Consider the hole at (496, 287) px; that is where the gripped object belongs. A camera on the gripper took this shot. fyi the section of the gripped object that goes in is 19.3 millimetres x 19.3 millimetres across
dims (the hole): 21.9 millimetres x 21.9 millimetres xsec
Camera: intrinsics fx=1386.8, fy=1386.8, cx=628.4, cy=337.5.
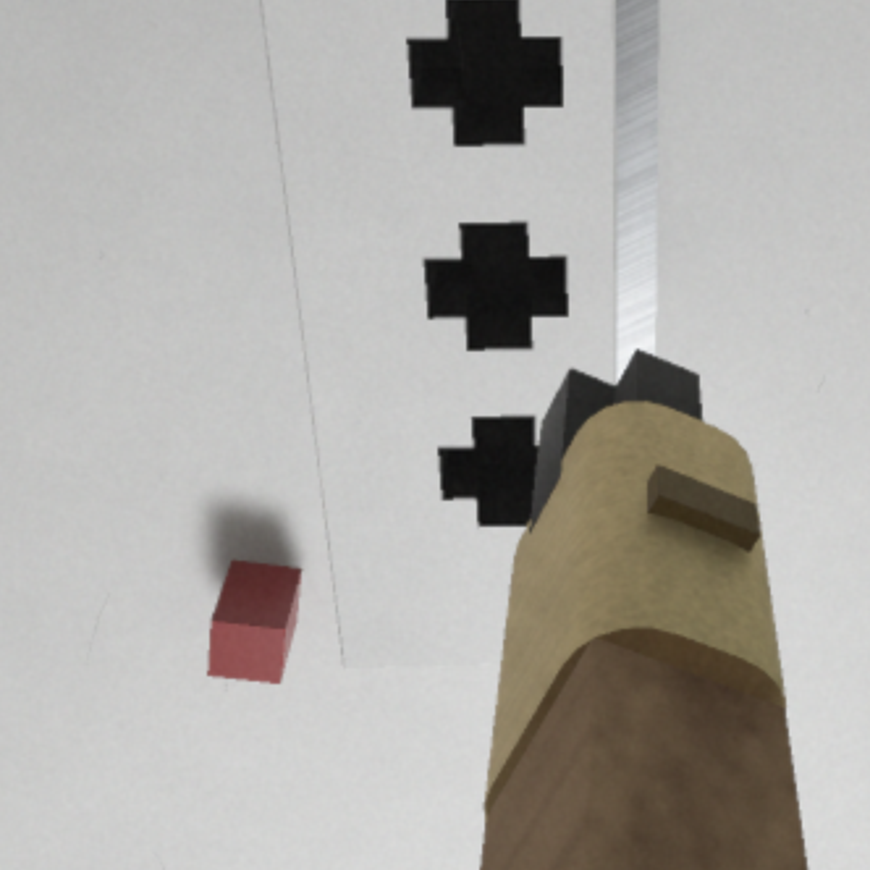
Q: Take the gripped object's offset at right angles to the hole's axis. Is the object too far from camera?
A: No

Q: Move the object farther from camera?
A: Yes

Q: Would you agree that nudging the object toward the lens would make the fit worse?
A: Yes

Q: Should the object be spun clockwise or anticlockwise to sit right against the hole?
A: anticlockwise

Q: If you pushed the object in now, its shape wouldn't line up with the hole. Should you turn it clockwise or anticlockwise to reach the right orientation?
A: Turn it anticlockwise.

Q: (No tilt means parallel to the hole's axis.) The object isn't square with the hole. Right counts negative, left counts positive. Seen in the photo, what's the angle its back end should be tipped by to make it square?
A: -2°

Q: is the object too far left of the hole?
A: no
